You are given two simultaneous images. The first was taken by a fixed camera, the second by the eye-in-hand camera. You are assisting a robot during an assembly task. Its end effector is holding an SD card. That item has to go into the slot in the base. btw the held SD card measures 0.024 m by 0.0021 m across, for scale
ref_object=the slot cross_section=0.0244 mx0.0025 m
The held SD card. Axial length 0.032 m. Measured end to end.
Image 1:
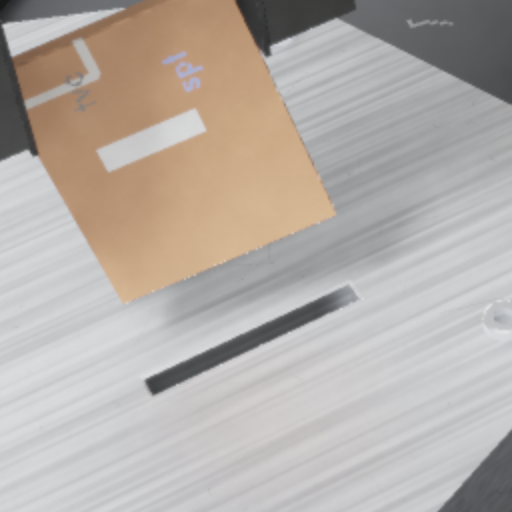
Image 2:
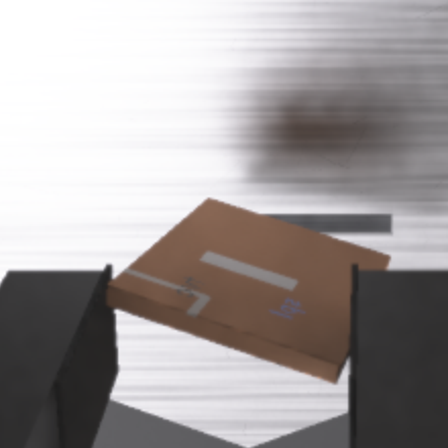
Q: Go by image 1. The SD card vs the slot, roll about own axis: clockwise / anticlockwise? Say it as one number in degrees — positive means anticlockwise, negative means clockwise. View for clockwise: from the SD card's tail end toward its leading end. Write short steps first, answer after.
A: Across its leading end, its midline runs from (122, 299) to (334, 210)
Matched to the slot, that would run from (128, 315) to (326, 194)
So it's rolled about 14° clockwise
Answer: -14
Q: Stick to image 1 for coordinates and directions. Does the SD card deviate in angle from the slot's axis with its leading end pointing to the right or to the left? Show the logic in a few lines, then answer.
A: Leading end at (228, 254)
30 mm back along its center line: (114, 37)
If it were straight, that would be at (186, 45)
The difference has a component of 69.5 px to the left
At about 10.56 px/mm, that's 69.5 / 10.56 = 6.6 mm
Its tail end leans asin(6.6 / 30) = 13° that way, so its leading end points to the right
Answer: right
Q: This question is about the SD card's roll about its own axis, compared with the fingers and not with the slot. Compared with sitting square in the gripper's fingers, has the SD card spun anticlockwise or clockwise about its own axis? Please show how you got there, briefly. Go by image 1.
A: Across its leading end, its midline runs from (122, 299) to (334, 210)
Square in the fingers, that would run from (129, 316) to (325, 194)
So it's rolled about 15° clockwise
Answer: clockwise
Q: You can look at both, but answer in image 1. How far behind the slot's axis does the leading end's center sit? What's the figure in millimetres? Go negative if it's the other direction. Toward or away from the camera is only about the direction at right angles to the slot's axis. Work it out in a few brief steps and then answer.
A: Image 1: leading end at (228, 254), slot at (252, 337)
Image 2: leading end at (296, 233), slot at (299, 224)
Let g be the gap along the axis, d the offset away from image 1's camera, and s the offset to the right in image 1
s ≈ -0.8 mm
In image 1 it looks 8.8 mm out along the axis: 0.64 g + 0.77 d = 8.8
In image 2 it looks 1.1 mm out along the axis: 0.48 g - 0.87 d + 0.15 s = 1.1
Solving: g = 9.3 mm, d = 3.7 mm
Answer: 3.7
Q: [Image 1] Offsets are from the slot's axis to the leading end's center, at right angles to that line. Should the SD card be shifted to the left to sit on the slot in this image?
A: No
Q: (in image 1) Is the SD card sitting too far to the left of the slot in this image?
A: Yes
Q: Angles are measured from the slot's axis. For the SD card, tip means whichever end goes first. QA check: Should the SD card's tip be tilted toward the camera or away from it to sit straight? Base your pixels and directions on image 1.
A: The tip should be tilted 8° away from the camera.
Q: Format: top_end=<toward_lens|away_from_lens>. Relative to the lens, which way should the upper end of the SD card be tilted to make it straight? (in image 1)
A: top_end=toward_lens
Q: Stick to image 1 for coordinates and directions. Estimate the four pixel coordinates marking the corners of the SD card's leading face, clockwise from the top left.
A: (121, 292), (332, 204), (336, 216), (123, 305)
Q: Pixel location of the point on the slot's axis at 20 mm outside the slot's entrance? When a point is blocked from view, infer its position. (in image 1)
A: (227, 210)
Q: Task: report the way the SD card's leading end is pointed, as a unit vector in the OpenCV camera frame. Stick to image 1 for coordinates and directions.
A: [0.35, 0.75, 0.56]
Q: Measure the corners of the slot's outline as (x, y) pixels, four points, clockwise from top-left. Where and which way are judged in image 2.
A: (207, 215), (390, 215), (390, 232), (207, 232)
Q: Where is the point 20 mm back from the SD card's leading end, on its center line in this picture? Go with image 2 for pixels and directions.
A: (253, 290)
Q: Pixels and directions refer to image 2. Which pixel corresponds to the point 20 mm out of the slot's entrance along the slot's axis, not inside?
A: (288, 309)
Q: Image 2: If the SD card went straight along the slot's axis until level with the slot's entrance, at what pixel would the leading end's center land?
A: (301, 198)
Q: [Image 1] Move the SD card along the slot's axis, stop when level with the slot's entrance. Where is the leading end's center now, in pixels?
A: (239, 312)
